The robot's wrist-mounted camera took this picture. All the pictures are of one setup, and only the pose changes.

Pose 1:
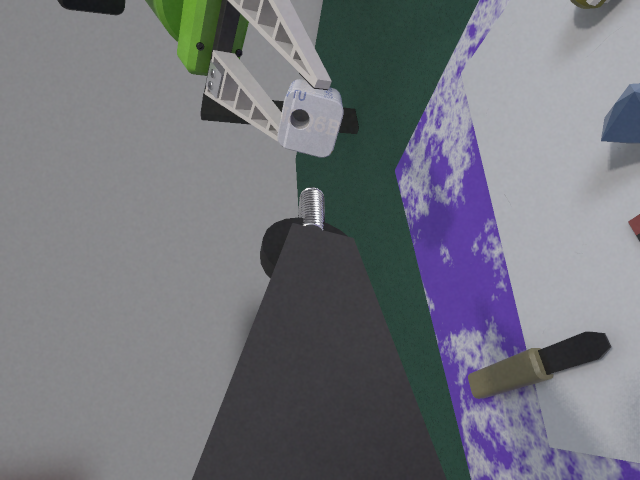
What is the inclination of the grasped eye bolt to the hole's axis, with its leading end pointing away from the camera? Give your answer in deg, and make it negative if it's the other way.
-6

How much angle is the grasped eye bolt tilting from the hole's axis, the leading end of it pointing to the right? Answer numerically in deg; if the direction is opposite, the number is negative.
-2

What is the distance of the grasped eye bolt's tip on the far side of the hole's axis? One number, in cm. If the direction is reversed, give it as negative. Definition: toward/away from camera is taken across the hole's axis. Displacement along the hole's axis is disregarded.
0.53
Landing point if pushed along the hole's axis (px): [316, 133]

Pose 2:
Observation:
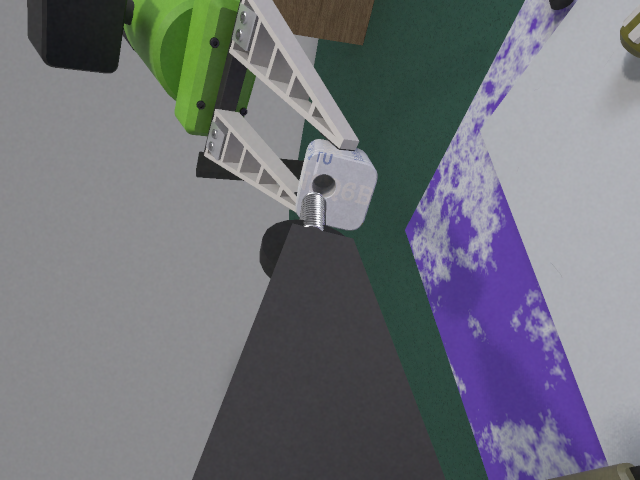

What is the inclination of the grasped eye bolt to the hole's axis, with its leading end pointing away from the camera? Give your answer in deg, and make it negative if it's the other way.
-11

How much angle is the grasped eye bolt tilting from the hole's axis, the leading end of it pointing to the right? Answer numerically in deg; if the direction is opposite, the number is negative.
3

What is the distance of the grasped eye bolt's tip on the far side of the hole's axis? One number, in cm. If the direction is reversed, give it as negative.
-0.13
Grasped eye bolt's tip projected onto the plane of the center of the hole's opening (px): [314, 183]

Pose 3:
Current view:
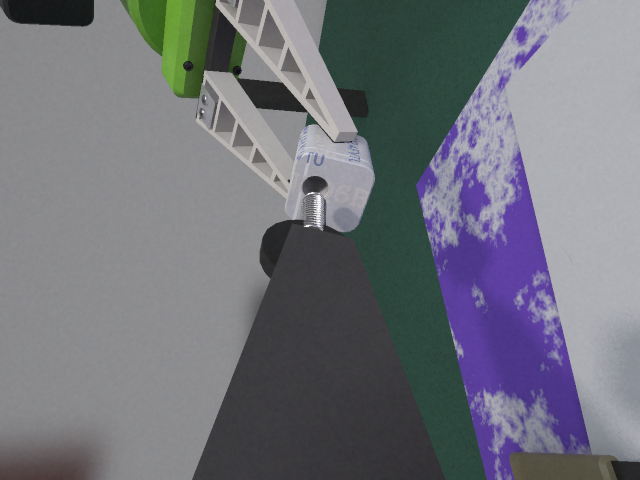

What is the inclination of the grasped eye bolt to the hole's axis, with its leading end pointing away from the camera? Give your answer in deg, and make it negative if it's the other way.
0

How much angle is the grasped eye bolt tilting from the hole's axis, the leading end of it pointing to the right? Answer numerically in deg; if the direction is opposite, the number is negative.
0

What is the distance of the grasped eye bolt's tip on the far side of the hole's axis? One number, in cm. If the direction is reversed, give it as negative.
0.00
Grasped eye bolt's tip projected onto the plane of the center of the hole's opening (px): [315, 188]

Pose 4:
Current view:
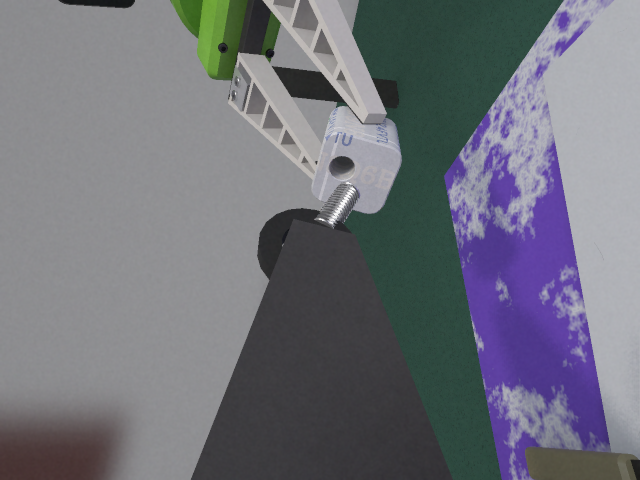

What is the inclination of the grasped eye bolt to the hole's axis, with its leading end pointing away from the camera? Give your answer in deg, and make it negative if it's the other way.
-8

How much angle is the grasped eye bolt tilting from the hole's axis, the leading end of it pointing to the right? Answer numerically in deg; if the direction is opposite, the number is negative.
19

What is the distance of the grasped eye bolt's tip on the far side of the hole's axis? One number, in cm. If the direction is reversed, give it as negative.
-0.08
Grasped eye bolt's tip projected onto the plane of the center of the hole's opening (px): [351, 167]

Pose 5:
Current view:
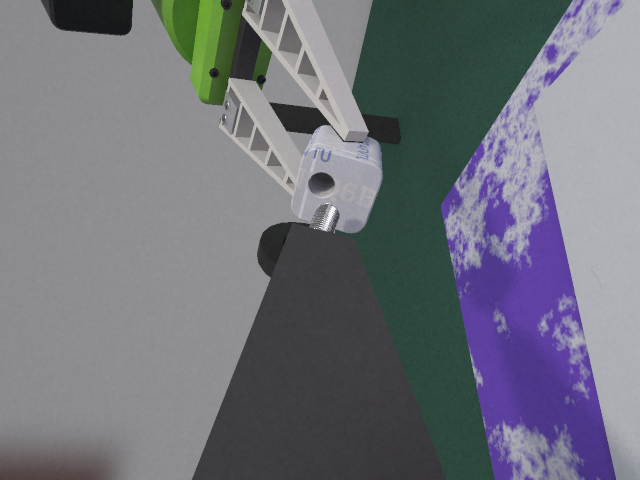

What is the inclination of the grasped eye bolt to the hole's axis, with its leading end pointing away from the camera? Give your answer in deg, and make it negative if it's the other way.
3

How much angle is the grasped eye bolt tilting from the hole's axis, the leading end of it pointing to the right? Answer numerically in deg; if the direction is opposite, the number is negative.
6

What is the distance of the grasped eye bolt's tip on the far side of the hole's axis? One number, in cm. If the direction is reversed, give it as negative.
0.52
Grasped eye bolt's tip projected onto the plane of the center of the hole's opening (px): [330, 202]

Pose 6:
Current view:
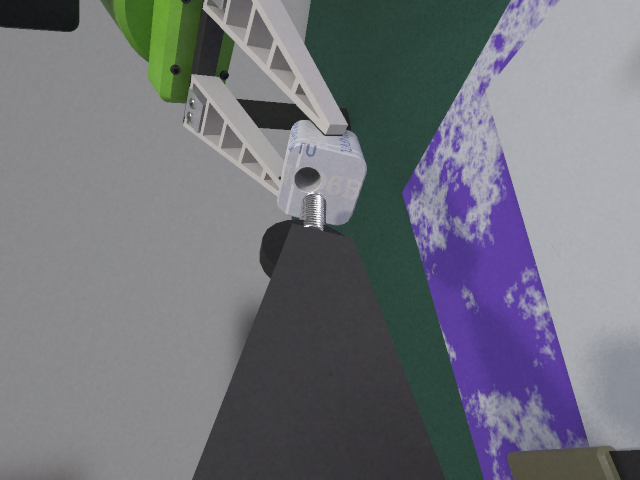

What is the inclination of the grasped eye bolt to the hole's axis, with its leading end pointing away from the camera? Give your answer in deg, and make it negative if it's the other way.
-3

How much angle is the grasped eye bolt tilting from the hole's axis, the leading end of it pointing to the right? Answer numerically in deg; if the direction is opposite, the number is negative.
3

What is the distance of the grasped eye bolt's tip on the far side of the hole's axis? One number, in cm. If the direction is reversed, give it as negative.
0.28
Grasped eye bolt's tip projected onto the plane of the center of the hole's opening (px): [314, 187]

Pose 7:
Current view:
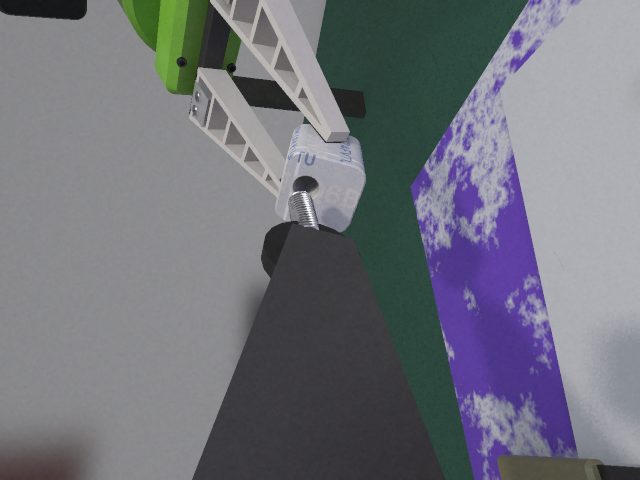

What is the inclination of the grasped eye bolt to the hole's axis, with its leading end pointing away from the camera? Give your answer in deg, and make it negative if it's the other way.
-1

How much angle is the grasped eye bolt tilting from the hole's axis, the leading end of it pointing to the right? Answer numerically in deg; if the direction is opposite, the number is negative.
-10

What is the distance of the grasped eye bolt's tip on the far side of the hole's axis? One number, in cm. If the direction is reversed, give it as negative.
-0.02
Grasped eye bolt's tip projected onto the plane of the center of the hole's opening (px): [302, 187]

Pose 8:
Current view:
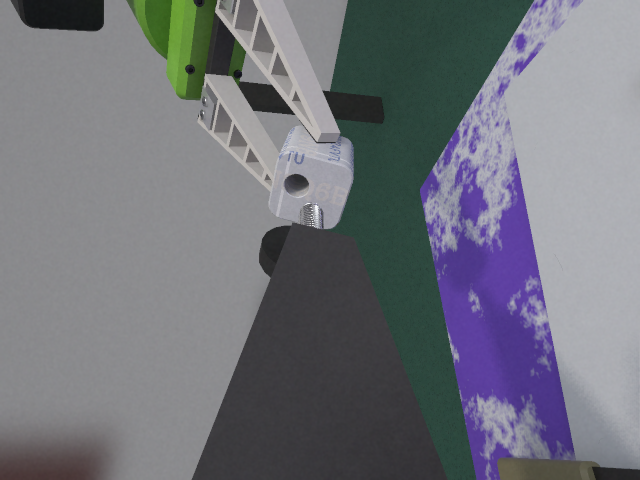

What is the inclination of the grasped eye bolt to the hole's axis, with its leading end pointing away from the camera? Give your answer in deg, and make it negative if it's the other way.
7

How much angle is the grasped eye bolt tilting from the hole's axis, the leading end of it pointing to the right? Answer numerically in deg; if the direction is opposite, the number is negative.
-3

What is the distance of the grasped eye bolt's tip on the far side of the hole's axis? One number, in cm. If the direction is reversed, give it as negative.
0.05
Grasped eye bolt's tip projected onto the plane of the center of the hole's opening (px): [315, 191]
